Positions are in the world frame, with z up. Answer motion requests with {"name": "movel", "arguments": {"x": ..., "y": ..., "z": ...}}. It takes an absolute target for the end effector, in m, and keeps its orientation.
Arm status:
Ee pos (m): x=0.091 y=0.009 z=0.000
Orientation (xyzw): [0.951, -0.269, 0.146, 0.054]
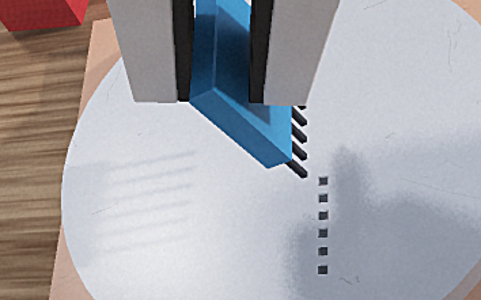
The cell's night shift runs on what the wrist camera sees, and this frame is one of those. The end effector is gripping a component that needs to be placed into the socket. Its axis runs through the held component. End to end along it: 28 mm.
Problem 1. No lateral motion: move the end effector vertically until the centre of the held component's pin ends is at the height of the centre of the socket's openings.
{"name": "movel", "arguments": {"x": 0.091, "y": 0.009, "z": -0.011}}
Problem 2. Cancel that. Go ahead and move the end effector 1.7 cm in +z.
{"name": "movel", "arguments": {"x": 0.091, "y": 0.009, "z": 0.017}}
